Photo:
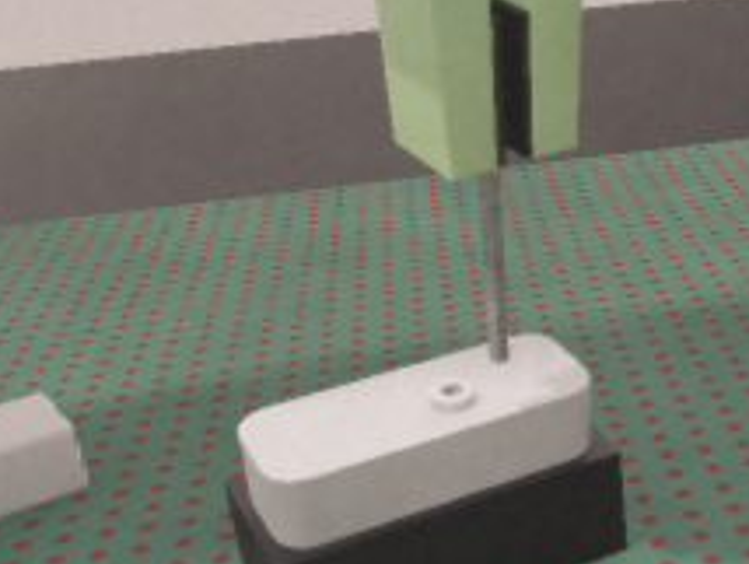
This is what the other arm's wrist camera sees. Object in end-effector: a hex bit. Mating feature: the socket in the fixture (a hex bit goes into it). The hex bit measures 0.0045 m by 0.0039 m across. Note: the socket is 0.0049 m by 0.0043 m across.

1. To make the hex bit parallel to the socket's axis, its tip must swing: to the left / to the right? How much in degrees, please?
0°
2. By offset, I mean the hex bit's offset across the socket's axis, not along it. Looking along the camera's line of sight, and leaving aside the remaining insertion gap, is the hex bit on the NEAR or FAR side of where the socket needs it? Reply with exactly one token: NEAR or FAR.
NEAR
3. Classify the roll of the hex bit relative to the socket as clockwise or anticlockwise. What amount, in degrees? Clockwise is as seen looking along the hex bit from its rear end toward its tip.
Unclear from this view: probably between 23° clockwise and 46° anticlockwise. I'd look again from closer, or from another side.
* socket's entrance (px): [451, 388]
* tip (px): [499, 359]
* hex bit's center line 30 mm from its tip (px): [491, 222]
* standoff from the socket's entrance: 9.7 mm
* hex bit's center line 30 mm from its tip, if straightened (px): [491, 222]
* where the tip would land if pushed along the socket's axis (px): [501, 399]
